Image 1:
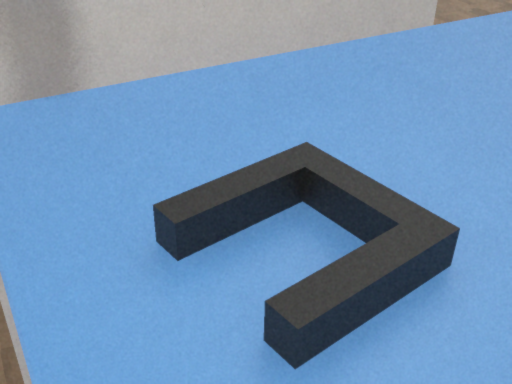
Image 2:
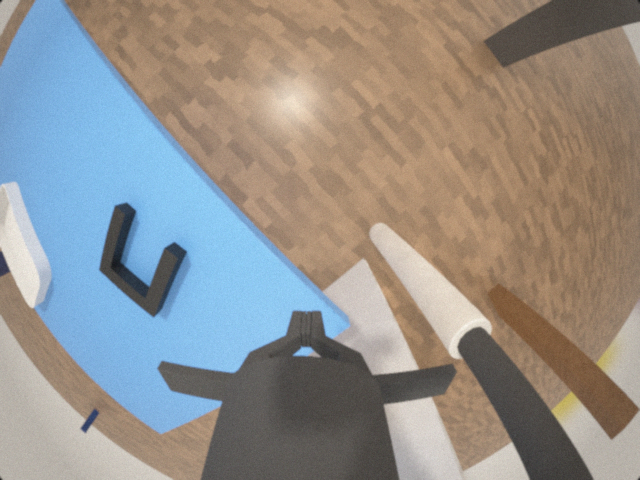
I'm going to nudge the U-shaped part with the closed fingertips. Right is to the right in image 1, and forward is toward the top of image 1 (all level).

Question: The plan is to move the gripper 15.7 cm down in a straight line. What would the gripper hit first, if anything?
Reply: Nothing
